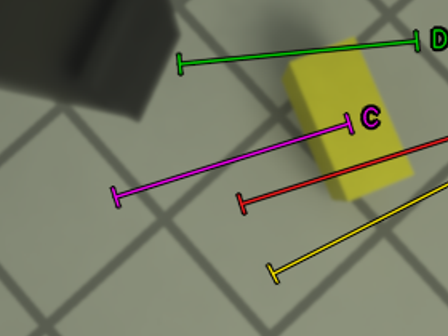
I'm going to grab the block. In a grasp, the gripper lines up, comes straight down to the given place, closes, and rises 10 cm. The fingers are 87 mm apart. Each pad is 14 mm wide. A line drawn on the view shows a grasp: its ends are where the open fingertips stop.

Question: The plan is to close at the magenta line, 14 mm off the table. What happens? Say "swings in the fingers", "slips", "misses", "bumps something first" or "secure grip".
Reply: bumps something first
